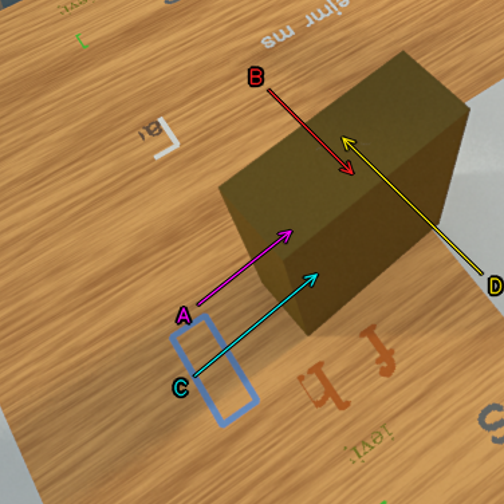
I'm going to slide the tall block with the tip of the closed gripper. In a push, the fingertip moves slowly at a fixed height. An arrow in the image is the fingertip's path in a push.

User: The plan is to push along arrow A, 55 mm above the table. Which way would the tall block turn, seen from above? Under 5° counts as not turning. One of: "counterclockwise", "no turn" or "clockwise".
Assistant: no turn
